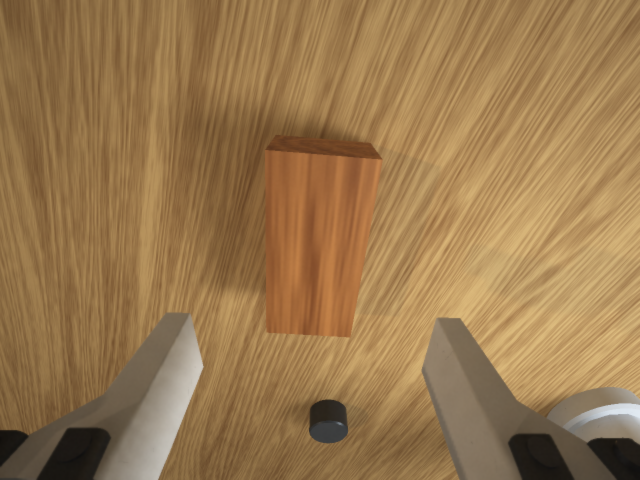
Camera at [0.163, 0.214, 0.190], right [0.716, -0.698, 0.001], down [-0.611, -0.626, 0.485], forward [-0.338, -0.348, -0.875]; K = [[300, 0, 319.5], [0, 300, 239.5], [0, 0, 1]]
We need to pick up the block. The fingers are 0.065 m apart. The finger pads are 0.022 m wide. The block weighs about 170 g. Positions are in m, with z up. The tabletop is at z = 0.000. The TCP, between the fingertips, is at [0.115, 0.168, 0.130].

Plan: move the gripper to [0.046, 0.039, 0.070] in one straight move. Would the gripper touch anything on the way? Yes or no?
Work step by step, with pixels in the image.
Path of the gripper's tip: [313, 344] to [375, 420]
Height above the table: 0.130 m to 0.070 m
Nothing is in the way.
Answer: No
